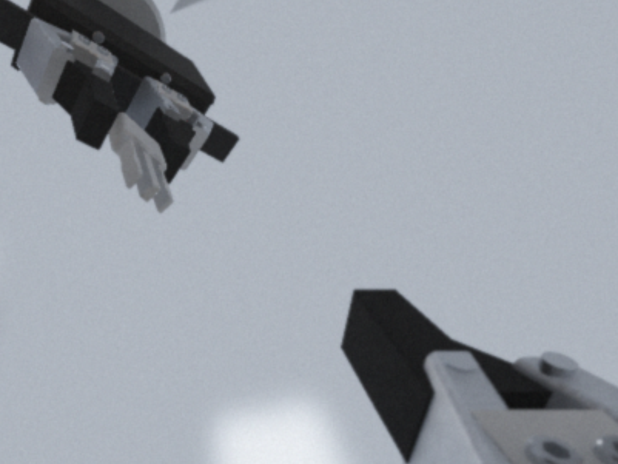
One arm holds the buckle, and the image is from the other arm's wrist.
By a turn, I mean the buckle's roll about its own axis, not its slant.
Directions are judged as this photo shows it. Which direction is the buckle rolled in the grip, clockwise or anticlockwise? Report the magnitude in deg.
clockwise, 14°
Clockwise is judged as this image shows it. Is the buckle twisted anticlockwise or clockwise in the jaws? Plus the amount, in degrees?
clockwise, 14°
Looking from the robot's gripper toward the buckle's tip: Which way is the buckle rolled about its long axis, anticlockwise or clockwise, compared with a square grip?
anticlockwise
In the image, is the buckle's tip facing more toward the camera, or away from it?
toward
